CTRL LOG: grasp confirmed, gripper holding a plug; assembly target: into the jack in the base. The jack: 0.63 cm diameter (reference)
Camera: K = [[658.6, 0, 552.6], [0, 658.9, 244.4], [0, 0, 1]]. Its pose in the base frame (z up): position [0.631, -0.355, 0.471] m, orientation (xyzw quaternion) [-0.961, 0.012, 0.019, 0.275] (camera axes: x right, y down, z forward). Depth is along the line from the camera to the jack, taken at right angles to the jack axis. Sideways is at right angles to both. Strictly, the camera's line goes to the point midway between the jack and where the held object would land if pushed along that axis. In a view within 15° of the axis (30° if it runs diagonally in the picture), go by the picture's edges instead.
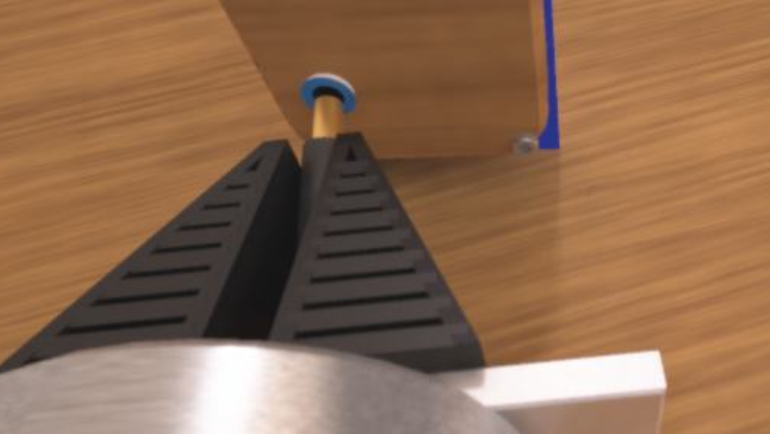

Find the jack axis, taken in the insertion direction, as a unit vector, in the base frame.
[0.00, 1.00, 0.00]
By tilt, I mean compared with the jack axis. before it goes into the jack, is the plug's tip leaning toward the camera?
yes
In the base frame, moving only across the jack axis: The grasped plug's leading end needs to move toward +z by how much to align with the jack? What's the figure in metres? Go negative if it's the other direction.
0.0006
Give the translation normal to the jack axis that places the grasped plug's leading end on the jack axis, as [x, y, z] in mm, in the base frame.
[0.0, 0.0, 0.6]
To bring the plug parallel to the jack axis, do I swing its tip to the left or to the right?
right
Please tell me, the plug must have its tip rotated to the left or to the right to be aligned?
To the right.
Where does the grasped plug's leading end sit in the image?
(329, 101)
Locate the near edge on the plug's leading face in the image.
(330, 95)
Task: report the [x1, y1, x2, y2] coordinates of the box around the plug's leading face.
[318, 95, 339, 106]
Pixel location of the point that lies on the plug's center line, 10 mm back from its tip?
(327, 144)
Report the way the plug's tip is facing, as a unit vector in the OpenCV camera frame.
[-0.10, -0.92, 0.38]
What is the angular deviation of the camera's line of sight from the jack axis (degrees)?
48.0°
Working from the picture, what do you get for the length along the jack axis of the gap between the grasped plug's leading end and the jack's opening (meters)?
0.0005 m
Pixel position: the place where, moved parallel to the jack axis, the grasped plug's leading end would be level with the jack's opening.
(329, 99)
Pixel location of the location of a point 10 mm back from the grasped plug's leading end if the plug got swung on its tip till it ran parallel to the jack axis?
(320, 139)
